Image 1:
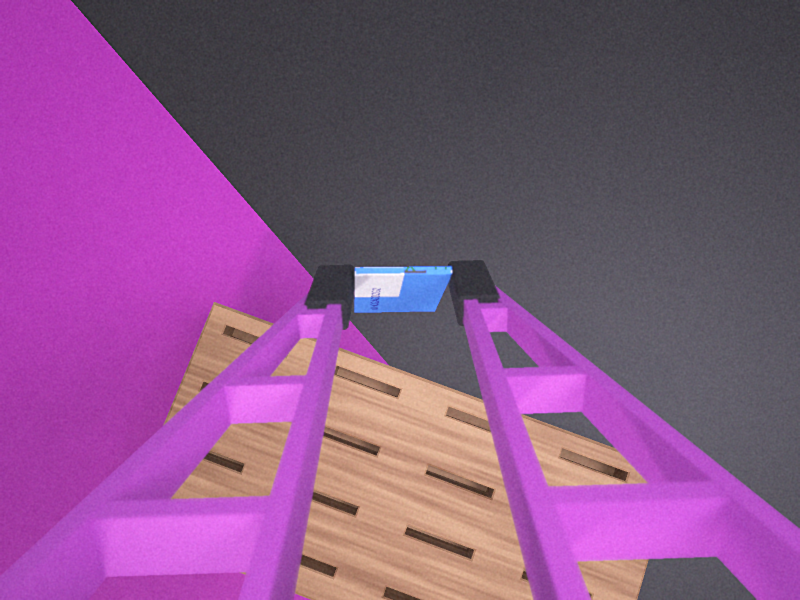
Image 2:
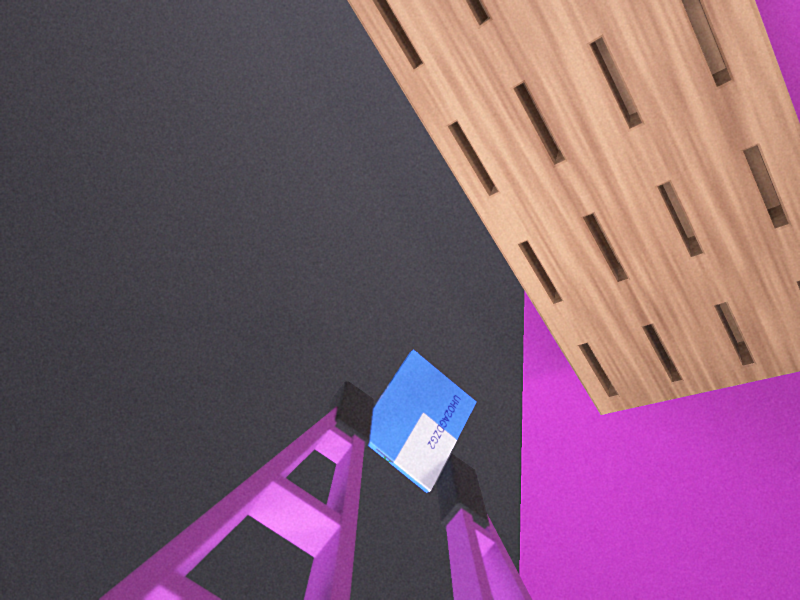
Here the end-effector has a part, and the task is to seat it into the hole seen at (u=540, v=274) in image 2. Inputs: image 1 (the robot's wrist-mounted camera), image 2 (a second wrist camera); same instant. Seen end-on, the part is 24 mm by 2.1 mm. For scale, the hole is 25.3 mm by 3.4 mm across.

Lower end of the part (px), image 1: [394, 308]
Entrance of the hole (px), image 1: [366, 381]
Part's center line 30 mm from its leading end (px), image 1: [403, 273]
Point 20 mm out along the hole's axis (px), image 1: [364, 381]
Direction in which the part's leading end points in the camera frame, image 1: [-0.08, 0.31, 0.95]
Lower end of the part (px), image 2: [443, 376]
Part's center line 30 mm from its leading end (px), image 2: [396, 456]
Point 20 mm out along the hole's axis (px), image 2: [532, 308]
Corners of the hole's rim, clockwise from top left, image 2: [517, 245], [527, 241], [562, 301], [553, 305]
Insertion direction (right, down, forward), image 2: [0.31, -0.55, 0.77]
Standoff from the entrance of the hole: 45.3 mm
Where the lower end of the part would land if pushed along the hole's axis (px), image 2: [476, 292]
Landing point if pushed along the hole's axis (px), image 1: [394, 323]
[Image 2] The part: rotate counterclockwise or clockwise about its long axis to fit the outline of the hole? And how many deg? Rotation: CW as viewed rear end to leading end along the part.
Clockwise, 21.9°
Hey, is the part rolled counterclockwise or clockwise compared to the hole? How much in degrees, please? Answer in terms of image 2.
Counterclockwise, 21.9°
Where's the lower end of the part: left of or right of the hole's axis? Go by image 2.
Left
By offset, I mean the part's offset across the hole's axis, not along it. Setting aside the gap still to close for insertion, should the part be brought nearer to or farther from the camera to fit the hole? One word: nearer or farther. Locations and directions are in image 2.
nearer
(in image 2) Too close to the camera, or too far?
Too far.
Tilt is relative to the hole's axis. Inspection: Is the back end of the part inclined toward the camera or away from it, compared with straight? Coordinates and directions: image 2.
The back end is inclined 7.5° away from the camera.
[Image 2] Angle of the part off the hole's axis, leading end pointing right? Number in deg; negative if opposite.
8.1
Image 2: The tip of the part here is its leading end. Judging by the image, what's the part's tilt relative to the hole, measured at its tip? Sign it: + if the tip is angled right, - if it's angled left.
8.1°
